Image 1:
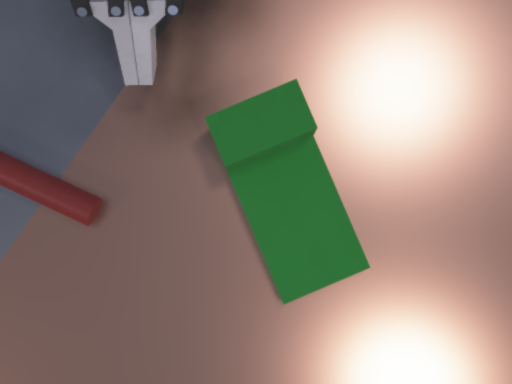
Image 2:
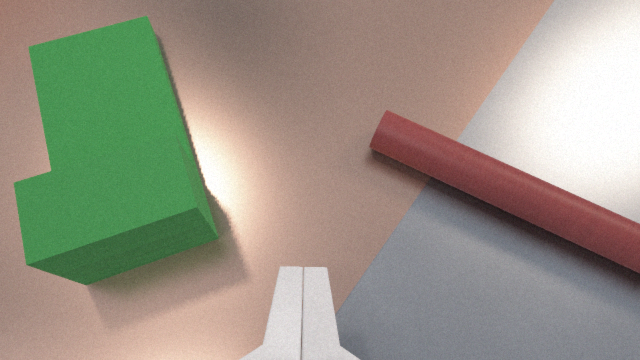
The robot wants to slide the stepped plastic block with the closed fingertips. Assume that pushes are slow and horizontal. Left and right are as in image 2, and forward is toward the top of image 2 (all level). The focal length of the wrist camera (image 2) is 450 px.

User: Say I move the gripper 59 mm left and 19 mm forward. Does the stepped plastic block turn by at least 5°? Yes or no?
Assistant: Yes

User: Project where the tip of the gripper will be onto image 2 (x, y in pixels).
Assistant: [110, 230]

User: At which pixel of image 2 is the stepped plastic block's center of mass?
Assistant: [120, 162]
